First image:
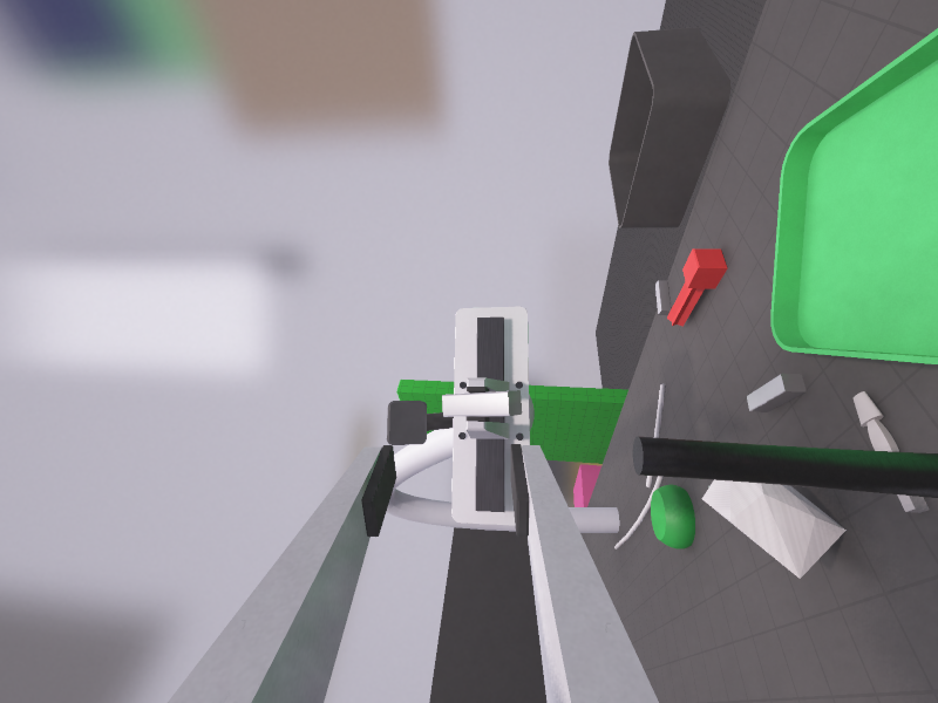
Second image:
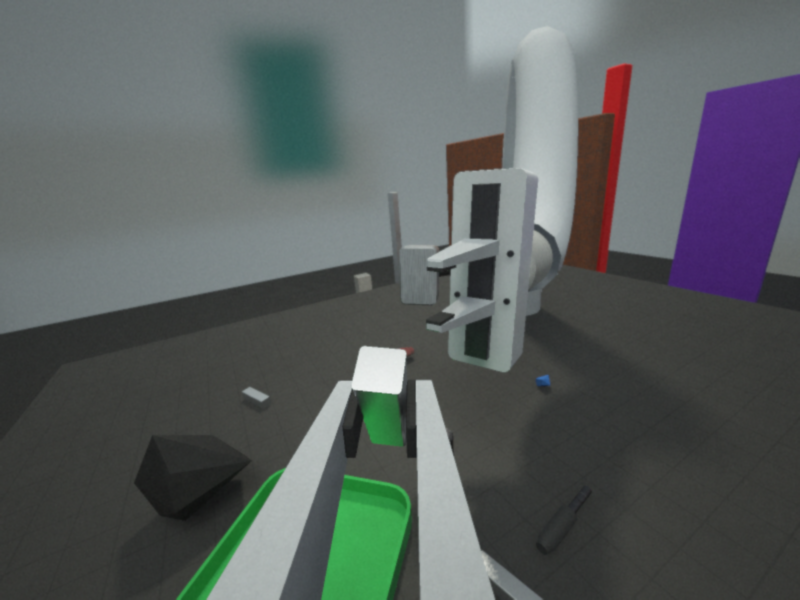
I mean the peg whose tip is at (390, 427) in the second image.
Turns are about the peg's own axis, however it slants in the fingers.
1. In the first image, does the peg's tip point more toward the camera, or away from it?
Toward
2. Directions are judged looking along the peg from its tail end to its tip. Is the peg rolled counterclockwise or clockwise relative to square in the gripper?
Clockwise
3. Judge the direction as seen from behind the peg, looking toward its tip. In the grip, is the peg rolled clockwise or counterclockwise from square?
Clockwise
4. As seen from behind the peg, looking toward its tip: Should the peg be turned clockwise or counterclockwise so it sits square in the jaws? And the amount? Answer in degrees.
7° counterclockwise
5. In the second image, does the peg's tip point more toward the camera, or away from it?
Away
